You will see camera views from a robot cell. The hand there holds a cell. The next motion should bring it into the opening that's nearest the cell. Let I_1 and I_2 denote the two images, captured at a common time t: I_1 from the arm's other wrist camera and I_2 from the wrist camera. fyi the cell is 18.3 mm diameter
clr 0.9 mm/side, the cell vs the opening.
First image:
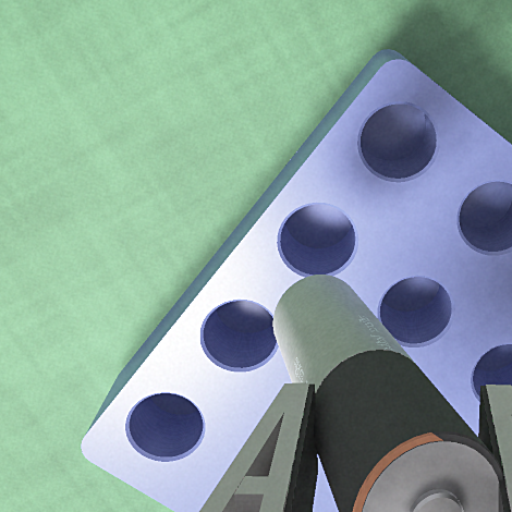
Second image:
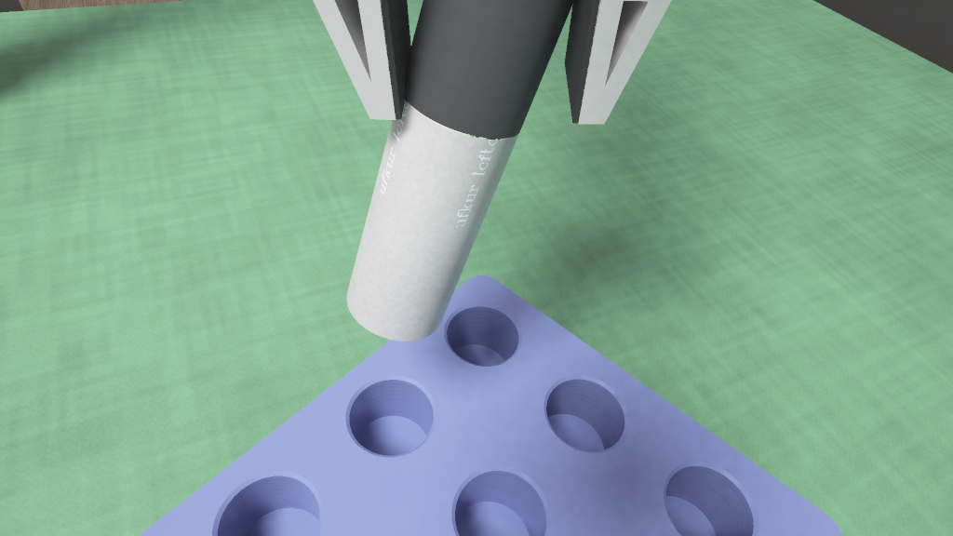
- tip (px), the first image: (317, 318)
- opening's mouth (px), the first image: (318, 241)
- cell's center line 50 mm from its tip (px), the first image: (391, 445)
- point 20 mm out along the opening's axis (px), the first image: (316, 273)
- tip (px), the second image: (395, 305)
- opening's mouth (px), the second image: (391, 414)
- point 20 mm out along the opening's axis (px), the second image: (392, 368)
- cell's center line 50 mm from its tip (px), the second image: (483, 44)
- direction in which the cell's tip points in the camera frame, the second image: [-0.32, 0.75, 0.58]
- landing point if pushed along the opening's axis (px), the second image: (394, 414)
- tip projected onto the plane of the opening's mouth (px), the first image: (320, 241)
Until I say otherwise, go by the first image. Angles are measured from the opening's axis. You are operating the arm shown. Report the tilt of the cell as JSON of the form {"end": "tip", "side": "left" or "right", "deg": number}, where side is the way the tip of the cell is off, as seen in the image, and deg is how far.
{"end": "tip", "side": "left", "deg": 12}
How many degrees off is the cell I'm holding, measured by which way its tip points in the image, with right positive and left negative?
-12°
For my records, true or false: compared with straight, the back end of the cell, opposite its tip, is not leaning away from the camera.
True
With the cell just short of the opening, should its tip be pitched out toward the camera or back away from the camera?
Out toward the camera
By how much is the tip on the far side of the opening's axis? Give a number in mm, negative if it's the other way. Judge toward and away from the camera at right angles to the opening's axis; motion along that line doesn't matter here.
0.1
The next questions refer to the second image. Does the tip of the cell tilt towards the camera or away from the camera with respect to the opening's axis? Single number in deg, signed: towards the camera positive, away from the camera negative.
7
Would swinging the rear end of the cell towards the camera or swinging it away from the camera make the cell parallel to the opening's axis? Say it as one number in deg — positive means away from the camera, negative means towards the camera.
-7
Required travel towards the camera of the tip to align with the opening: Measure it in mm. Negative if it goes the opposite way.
-0.2
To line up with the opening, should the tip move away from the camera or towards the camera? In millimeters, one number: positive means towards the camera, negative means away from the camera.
-0.2
